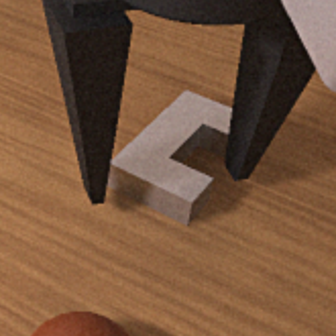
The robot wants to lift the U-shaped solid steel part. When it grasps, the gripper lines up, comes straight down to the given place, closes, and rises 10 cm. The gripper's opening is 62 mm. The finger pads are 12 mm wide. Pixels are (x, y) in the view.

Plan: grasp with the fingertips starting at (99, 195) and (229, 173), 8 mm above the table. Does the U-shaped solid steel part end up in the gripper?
Yes.
